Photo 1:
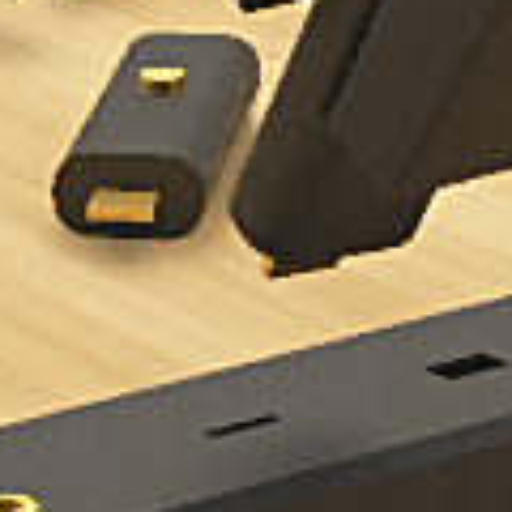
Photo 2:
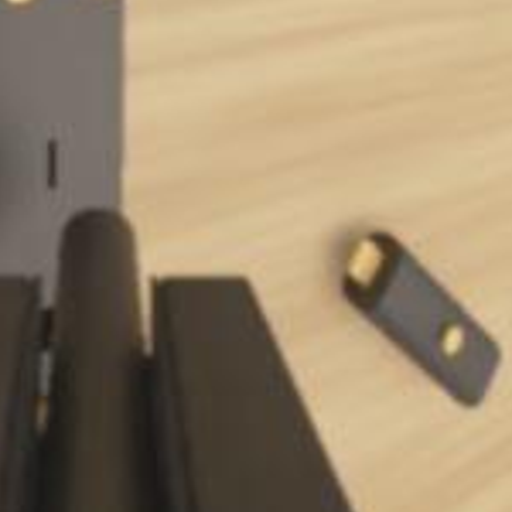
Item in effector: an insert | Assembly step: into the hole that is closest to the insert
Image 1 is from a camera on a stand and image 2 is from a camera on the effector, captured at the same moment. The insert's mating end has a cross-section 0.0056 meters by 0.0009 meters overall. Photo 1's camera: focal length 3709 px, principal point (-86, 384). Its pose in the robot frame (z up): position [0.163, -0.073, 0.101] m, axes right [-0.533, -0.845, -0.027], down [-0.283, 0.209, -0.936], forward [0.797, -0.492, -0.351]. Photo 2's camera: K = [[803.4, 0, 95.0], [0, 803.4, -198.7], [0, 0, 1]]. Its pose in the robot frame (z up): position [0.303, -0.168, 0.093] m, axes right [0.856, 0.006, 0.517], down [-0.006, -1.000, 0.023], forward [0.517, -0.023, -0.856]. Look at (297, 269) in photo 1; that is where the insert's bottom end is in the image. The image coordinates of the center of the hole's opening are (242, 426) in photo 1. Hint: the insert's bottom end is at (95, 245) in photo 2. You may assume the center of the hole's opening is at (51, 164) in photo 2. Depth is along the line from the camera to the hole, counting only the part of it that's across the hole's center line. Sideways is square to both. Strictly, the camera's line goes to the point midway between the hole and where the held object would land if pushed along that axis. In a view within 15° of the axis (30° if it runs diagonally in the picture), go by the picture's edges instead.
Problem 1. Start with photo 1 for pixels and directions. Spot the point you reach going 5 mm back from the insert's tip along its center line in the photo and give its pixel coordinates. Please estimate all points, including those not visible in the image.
(321, 217)
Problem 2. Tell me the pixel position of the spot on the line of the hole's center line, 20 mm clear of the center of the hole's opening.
(243, 137)
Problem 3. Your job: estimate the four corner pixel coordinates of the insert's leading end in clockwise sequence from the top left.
(259, 271), (329, 258), (336, 268), (265, 280)
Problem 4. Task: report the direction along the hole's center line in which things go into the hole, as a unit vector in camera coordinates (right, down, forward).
[0.03, 0.94, 0.35]
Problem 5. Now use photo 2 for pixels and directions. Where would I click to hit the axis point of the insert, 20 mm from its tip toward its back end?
(95, 383)
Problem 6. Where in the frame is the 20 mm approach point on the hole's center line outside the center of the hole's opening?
(150, 251)
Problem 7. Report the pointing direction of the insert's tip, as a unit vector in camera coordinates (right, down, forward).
[0.00, 0.00, 1.00]
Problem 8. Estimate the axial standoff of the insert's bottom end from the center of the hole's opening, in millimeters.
10
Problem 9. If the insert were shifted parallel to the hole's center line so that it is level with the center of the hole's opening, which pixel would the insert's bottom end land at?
(50, 202)
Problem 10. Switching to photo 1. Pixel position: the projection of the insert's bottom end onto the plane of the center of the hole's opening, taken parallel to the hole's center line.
(296, 412)
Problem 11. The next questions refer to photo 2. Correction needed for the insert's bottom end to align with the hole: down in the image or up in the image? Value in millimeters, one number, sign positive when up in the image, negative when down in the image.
3
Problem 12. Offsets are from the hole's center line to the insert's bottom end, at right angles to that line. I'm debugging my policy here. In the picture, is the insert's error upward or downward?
Downward
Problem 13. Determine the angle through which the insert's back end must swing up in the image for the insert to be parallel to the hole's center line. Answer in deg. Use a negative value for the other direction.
21.2
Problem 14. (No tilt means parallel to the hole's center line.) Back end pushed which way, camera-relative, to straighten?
Away from the camera.
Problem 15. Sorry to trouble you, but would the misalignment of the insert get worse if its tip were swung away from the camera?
Yes
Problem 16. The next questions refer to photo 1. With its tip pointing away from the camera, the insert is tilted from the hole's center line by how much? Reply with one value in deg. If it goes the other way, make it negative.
26.3
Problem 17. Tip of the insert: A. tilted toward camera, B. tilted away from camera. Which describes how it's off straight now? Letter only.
B
